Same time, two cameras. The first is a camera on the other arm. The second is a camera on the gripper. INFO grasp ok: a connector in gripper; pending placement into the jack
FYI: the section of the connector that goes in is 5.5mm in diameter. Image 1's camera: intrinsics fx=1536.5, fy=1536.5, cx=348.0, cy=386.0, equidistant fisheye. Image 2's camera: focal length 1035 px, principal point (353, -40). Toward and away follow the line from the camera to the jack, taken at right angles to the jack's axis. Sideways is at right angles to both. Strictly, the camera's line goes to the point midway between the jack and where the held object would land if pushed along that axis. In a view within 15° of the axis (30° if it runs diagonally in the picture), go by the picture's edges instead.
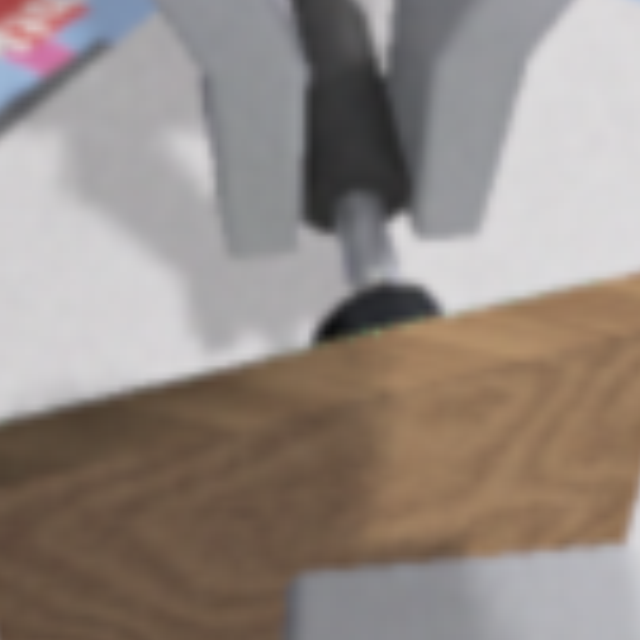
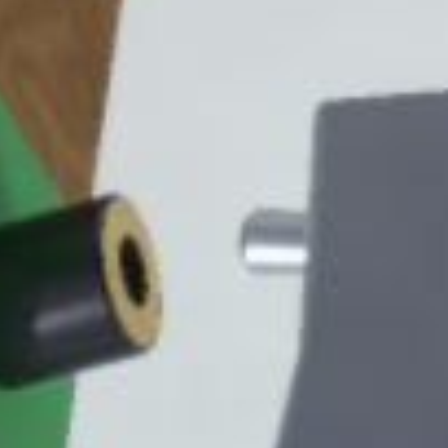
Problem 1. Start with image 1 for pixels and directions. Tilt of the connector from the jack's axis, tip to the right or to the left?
left
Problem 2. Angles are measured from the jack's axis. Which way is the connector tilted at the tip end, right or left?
Left
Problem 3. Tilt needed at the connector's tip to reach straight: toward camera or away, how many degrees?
Toward, 9.9°
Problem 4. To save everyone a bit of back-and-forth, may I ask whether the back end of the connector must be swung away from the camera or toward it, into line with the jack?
Away
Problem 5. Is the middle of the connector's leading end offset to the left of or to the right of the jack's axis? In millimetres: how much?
right, 2.1 mm
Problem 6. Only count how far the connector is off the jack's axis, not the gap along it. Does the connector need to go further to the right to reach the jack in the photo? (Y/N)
N
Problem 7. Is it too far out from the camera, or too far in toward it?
Too far out from the camera, 4.5 mm.
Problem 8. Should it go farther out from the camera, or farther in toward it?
Farther in toward the camera, 4.5 mm.
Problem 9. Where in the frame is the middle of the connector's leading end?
(376, 290)
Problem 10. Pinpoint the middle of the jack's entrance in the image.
(374, 333)
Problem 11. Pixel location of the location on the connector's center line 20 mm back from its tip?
(340, 134)
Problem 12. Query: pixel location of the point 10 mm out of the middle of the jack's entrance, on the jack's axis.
(338, 265)
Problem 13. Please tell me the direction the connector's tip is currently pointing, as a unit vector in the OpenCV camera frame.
[0.18, 0.86, -0.47]
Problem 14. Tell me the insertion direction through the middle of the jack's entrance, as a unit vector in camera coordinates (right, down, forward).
[0.34, 0.69, -0.63]
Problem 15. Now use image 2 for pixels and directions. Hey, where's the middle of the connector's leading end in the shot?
(245, 240)
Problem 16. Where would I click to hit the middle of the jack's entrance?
(133, 271)
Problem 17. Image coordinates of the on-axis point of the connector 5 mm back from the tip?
(300, 242)
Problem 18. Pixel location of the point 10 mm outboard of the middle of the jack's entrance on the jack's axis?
(245, 240)
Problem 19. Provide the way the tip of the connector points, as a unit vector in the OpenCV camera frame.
[-0.98, 0.02, 0.19]
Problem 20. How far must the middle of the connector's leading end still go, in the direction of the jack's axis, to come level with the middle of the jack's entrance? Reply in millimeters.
8.8 mm
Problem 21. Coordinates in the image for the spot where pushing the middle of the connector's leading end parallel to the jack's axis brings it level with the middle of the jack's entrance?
(152, 266)
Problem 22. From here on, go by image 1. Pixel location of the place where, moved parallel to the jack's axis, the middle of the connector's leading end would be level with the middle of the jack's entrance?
(408, 350)
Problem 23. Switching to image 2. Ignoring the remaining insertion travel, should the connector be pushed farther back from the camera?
No.
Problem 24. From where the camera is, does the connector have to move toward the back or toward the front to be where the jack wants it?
front
